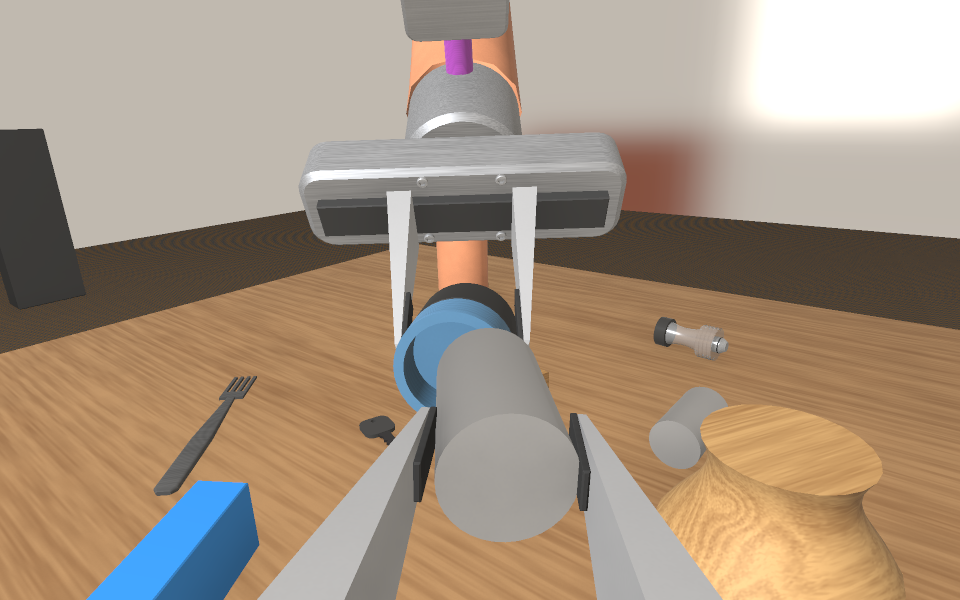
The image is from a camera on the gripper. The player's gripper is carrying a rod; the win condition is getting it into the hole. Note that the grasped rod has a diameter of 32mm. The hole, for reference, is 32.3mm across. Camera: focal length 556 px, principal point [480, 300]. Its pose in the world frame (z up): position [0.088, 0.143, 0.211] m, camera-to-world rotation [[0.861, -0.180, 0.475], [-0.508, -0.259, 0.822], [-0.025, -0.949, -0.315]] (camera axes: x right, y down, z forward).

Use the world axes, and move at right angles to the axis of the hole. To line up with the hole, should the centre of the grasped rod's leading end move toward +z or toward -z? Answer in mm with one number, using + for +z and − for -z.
+1
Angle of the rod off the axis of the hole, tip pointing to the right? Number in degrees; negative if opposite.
-9
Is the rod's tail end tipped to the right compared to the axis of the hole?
yes
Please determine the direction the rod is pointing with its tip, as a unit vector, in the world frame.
[0.45, 0.89, -0.04]
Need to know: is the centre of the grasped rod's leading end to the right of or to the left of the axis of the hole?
right
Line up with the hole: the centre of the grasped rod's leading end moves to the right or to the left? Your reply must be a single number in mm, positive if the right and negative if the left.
-11
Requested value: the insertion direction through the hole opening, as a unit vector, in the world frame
[0.59, 0.81, -0.06]
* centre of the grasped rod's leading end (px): [487, 376]
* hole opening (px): [452, 370]
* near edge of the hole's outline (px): [466, 324]
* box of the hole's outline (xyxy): [403, 322, 502, 416]
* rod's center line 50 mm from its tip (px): [505, 465]
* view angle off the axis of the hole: 24°
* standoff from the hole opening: 3 mm
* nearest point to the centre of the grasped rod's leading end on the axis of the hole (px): [451, 373]
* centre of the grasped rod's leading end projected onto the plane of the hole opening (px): [488, 372]
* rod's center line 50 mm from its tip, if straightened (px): [469, 462]
